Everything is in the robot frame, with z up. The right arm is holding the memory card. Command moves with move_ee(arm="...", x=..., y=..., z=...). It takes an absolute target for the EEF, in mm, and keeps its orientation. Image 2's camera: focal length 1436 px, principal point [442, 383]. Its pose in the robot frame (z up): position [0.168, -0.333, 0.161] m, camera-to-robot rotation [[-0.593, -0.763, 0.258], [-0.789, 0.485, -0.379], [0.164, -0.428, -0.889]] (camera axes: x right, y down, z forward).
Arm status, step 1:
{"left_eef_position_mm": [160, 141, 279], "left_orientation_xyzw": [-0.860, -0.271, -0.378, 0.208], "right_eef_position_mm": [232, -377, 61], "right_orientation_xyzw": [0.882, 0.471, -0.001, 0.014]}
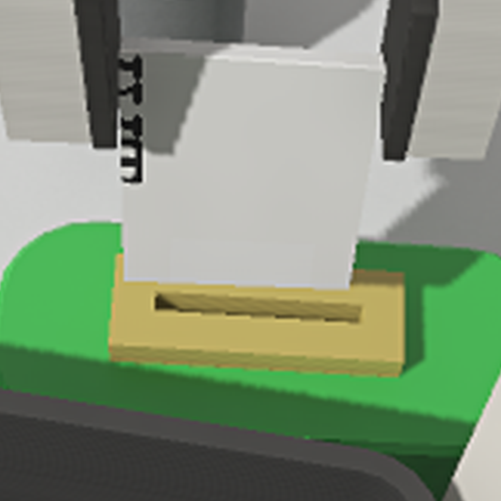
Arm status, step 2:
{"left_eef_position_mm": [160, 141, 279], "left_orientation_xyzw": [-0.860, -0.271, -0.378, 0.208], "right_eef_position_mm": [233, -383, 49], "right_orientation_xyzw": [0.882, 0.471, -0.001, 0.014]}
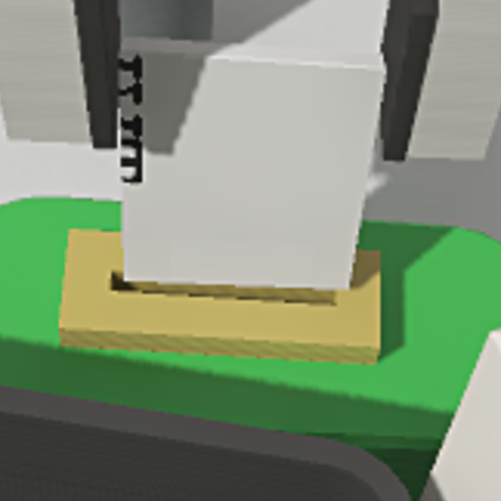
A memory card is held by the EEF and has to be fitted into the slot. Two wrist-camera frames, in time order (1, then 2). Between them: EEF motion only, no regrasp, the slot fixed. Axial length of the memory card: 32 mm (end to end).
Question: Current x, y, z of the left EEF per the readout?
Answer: [160, 141, 279]

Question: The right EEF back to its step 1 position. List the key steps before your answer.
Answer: Now at [233, -383, 49]
Move by [-1, 6, 12]
x: 233 - 1 = 232
y: -383 + 6 = -377
z: 49 + 12 = 61
=> move_ee(arm="right", x=232, y=-377, z=61)

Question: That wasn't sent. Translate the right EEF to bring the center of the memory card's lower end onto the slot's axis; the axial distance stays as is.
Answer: move_ee(arm="right", x=233, y=-382, z=49)
